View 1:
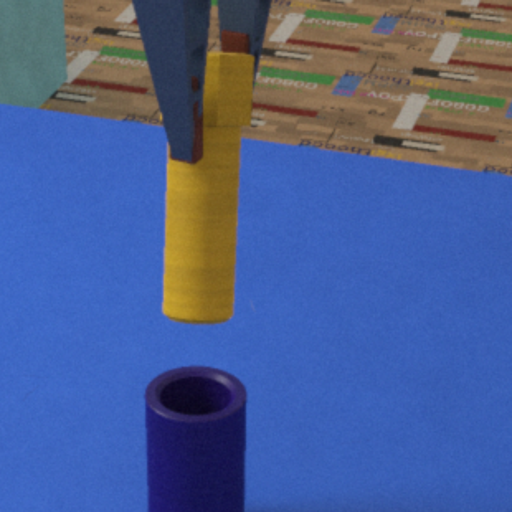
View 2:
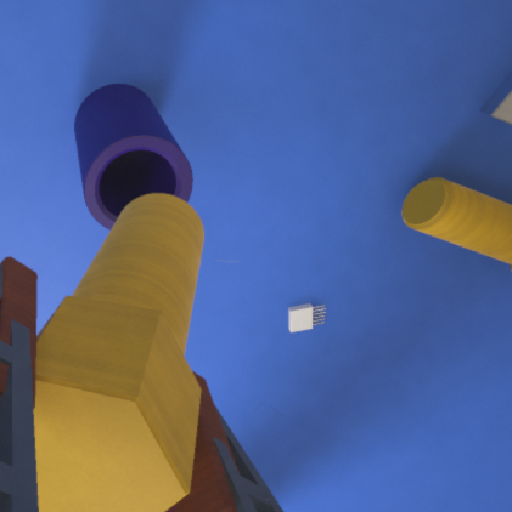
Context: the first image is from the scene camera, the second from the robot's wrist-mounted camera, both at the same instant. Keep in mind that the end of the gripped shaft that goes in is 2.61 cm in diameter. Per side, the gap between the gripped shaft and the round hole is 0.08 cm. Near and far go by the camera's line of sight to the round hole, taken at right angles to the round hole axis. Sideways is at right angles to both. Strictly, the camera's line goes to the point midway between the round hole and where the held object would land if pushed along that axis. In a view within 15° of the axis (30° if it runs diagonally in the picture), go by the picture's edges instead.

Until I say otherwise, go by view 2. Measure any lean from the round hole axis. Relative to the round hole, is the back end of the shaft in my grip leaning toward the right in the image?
No
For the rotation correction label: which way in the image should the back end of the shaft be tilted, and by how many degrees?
Right, 15°
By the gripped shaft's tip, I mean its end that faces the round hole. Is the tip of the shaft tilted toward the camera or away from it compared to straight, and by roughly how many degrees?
Away from the camera, 14°
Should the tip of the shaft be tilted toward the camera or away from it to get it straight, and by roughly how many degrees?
Toward the camera, 14°
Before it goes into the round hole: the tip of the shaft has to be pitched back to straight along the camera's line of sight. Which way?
Toward the lens
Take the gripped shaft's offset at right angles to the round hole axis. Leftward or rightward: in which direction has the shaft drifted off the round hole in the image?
Rightward
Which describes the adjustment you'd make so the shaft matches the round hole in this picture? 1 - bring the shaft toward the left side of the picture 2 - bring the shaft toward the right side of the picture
1
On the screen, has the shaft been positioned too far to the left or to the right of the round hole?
It has been positioned too far to the right.
